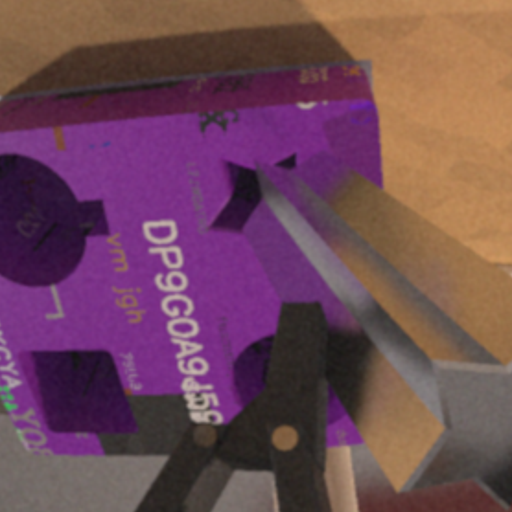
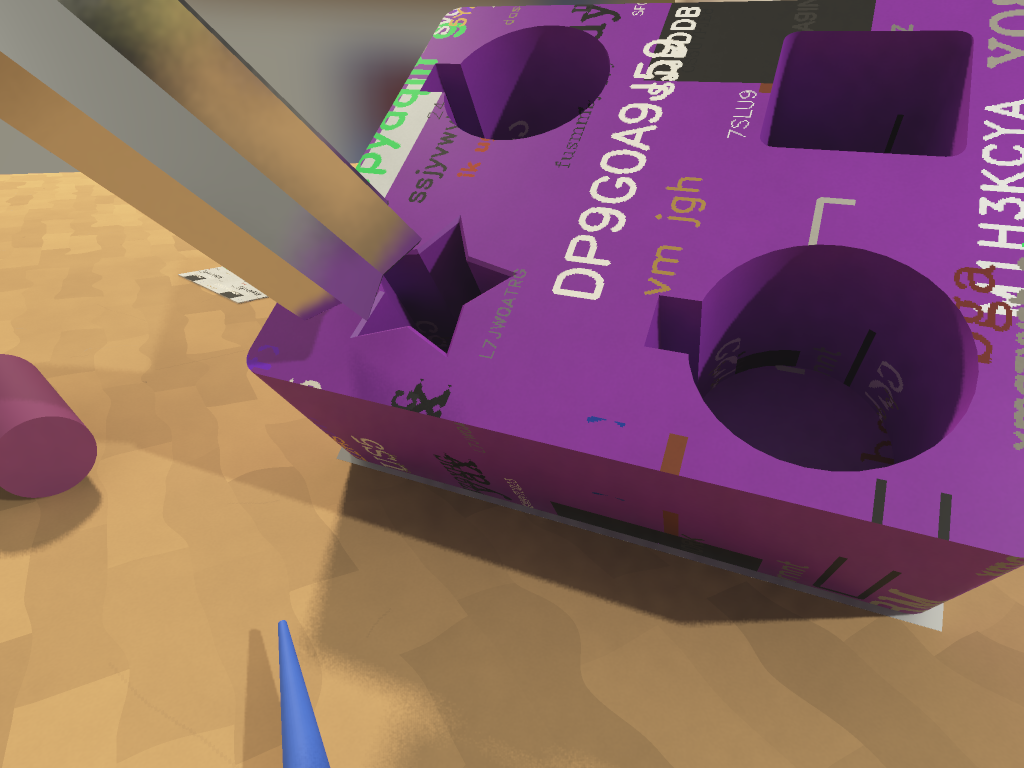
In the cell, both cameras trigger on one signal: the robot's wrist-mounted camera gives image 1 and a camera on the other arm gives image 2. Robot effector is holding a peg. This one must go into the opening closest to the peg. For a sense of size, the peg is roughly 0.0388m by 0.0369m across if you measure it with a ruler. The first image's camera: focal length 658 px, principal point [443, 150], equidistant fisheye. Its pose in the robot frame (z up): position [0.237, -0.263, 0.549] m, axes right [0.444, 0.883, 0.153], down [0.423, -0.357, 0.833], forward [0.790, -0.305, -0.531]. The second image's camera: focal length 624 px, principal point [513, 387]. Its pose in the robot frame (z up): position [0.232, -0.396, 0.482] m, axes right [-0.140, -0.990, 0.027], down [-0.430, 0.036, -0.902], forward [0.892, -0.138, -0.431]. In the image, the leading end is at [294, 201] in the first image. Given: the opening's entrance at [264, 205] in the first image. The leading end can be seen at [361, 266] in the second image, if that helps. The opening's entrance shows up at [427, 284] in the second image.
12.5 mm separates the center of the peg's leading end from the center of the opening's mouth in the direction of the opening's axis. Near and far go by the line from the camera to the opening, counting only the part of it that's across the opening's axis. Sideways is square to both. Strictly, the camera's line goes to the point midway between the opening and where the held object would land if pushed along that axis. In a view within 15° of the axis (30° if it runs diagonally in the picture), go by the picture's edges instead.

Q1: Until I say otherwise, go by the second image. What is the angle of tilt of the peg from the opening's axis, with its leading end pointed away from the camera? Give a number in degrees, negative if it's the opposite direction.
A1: -9.3
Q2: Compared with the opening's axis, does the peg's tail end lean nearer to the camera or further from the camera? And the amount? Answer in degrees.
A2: Further, 9.3°
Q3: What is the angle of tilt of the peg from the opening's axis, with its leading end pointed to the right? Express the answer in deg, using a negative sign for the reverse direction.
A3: 14.6
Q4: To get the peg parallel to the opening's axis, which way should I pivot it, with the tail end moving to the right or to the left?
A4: Right
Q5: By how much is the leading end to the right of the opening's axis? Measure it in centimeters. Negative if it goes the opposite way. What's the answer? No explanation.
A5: -1.22
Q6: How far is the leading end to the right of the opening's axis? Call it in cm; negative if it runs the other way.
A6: -1.22
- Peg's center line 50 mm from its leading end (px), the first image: [337, 248]
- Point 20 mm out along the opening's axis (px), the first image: [259, 228]
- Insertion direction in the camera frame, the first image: [-0.17, -0.31, 0.93]
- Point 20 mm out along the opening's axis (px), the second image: [398, 235]
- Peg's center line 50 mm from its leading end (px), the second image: [186, 122]
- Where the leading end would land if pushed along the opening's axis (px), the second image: [381, 295]
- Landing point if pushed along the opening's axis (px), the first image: [295, 187]
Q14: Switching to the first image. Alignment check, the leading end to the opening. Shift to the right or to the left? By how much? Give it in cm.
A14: Left, 1.01 cm
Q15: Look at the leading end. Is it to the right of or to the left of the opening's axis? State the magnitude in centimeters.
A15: Right, 1.01 cm
